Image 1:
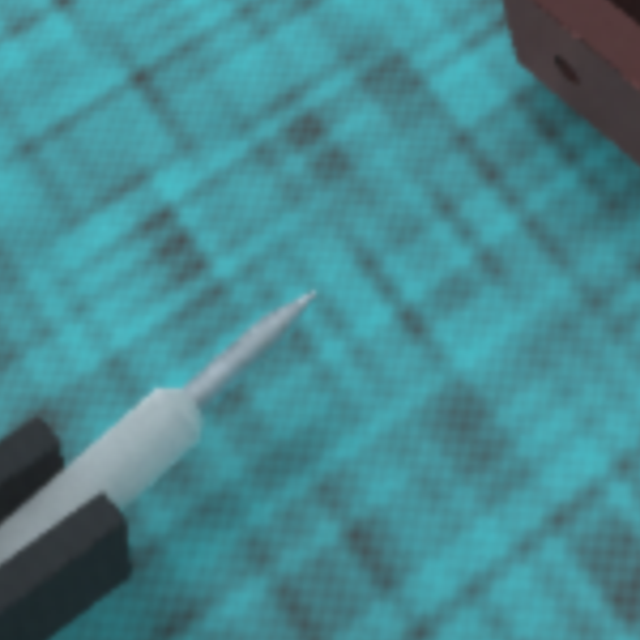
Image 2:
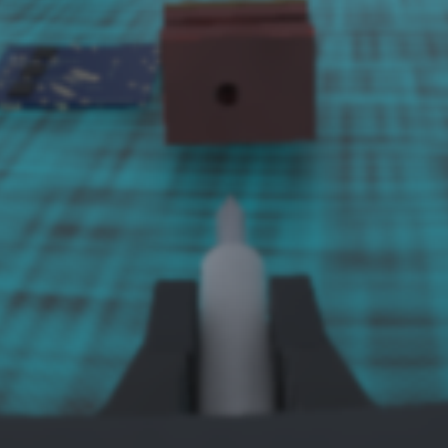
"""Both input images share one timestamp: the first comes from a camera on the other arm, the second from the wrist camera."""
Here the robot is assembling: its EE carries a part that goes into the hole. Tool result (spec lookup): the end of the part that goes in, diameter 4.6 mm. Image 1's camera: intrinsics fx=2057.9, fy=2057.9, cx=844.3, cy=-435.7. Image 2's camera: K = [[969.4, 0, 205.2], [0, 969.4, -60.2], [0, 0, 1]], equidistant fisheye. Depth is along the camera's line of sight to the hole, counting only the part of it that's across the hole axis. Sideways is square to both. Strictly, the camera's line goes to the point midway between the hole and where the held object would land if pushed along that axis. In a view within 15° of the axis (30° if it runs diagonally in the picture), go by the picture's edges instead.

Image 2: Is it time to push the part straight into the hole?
Yes. It's lined up and straight, so guide it straight in.
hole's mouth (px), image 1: (566, 70)
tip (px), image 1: (314, 292)
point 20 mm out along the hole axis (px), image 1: (461, 162)
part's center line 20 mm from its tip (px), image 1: (191, 403)
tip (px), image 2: (230, 198)
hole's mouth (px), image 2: (227, 94)
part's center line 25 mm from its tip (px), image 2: (233, 281)
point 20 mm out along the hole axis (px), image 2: (228, 133)
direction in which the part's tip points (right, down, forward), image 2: [0.01, -0.22, 0.98]
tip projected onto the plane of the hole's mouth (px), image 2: (227, 94)
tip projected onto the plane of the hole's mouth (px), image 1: (565, 69)
